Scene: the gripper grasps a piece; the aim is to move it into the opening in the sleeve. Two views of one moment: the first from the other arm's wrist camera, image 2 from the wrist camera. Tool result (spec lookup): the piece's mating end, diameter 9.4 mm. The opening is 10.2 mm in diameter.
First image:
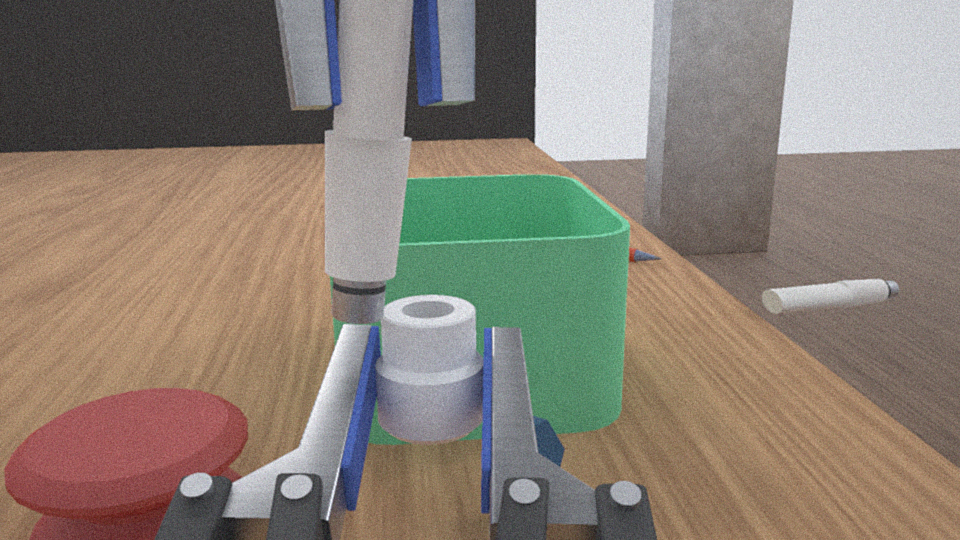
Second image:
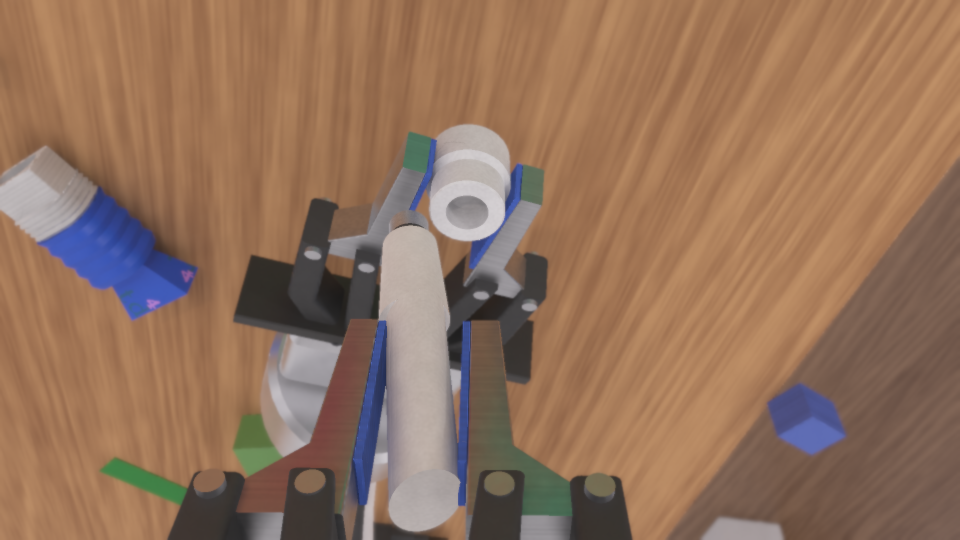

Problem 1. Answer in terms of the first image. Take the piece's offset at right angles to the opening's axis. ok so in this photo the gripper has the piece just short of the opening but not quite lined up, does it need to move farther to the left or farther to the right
farther to the right
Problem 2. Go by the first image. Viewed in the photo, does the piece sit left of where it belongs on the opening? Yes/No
Yes
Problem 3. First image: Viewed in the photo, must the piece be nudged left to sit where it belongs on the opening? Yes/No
No
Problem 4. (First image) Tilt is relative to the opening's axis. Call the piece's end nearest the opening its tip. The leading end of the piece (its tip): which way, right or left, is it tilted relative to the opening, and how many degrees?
Left, 6°
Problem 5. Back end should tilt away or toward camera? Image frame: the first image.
toward
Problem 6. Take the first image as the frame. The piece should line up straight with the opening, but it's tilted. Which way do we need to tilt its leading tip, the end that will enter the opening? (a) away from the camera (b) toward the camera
a
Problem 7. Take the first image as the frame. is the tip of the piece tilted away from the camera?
no
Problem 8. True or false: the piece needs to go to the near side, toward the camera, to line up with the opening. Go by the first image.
False
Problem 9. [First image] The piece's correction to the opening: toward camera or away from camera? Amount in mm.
Away from camera, 6 mm.
